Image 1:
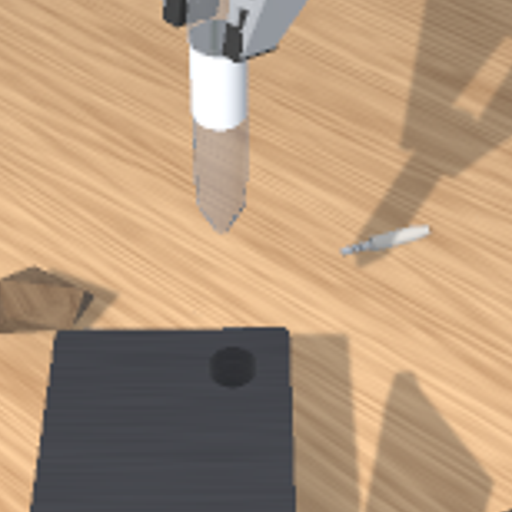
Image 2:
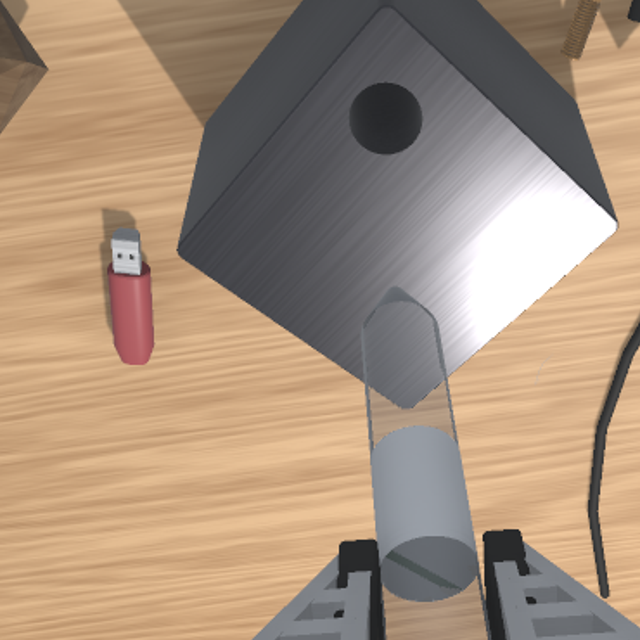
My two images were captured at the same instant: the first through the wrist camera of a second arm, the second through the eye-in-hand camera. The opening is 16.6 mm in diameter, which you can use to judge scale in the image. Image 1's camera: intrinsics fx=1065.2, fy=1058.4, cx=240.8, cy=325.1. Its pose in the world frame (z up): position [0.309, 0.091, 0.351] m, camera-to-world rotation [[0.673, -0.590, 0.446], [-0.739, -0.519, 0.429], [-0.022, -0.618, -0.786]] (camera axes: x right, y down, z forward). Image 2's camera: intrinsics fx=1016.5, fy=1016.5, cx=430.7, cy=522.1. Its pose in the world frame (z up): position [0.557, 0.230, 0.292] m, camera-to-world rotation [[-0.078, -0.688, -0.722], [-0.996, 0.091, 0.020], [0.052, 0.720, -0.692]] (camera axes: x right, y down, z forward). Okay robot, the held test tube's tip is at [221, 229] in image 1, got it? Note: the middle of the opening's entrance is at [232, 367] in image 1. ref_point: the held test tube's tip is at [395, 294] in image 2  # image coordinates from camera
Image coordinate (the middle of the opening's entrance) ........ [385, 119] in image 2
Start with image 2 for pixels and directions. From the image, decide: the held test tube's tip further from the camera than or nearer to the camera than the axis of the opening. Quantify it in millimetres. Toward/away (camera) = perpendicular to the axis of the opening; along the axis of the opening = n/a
Further, 1.7 mm
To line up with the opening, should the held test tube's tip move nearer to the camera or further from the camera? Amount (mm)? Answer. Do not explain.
Nearer, 1.7 mm
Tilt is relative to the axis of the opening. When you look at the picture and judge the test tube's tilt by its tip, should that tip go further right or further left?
The tip should go further right.
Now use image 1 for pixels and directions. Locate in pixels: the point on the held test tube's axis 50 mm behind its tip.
[219, 92]
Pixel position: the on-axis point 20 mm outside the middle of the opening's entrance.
[230, 329]
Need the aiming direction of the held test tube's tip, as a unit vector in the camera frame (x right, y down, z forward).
[0.00, 0.59, 0.81]
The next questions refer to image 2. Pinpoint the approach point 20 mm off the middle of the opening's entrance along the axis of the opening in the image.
[387, 161]
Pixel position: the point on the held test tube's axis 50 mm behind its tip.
[418, 487]
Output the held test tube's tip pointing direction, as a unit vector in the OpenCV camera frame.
[-0.09, -0.72, 0.69]
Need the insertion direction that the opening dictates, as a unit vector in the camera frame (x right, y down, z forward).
[-0.05, -0.72, 0.69]
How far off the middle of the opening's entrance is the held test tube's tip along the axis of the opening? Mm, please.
67.2 mm
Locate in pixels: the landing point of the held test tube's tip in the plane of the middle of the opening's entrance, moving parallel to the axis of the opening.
[387, 127]
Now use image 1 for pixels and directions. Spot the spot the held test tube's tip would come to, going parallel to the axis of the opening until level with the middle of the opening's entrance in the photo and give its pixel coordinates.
[229, 370]
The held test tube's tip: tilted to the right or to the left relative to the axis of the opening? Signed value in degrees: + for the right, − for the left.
-1.4
